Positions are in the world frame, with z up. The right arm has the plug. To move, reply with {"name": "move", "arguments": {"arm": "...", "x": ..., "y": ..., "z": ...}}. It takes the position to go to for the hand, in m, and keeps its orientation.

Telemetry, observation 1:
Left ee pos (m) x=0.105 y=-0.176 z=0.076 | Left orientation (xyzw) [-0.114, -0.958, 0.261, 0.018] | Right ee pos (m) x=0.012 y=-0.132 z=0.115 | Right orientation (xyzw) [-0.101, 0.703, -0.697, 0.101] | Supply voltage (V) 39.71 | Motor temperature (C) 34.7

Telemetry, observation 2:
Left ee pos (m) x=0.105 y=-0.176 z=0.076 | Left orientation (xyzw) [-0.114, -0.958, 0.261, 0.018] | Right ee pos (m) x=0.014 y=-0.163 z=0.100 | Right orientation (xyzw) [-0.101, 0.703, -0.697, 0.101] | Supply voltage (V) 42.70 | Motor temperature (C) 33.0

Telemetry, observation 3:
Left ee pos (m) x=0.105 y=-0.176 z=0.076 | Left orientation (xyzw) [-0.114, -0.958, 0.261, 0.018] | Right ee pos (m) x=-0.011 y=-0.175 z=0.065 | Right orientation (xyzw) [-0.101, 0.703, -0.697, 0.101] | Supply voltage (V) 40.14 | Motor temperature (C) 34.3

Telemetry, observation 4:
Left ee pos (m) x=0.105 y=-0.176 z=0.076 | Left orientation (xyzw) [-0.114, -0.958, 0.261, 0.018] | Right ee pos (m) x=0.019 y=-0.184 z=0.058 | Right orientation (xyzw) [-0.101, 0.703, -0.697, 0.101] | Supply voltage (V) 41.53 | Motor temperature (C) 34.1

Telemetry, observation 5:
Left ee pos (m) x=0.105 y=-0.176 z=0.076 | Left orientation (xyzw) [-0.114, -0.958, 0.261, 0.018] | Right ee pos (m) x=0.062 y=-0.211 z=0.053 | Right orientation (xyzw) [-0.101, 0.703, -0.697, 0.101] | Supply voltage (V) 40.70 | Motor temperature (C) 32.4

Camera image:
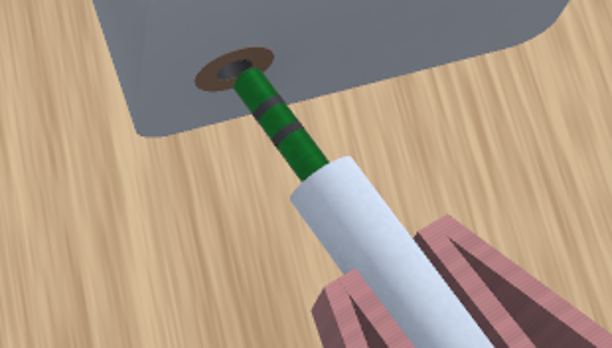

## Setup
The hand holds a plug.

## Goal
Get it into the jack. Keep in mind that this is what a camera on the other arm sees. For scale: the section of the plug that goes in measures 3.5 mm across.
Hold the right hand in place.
{"name": "move", "arguments": {"arm": "right", "x": 0.062, "y": -0.211, "z": 0.053}}

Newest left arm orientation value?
[-0.114, -0.958, 0.261, 0.018]
